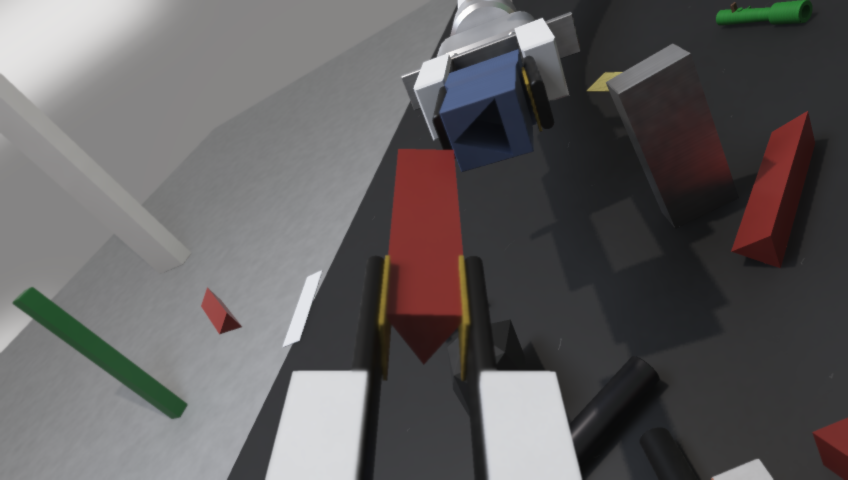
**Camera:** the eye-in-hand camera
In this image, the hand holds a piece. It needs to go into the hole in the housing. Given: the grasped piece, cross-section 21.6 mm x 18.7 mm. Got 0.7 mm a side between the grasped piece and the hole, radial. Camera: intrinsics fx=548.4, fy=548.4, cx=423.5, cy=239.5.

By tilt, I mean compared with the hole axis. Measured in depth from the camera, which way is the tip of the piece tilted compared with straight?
Toward the camera
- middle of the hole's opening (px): [486, 132]
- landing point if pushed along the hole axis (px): [427, 157]

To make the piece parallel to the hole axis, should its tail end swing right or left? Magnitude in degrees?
left, 8.9°

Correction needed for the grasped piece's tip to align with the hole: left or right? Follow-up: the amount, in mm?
right, 20 mm

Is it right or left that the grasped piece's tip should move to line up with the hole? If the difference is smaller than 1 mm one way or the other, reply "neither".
right
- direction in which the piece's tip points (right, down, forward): [0.00, -0.58, 0.81]
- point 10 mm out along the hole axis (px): [485, 141]
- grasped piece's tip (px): [425, 163]

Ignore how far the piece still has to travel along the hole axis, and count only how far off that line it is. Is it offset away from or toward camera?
Away
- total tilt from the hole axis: 9.1°
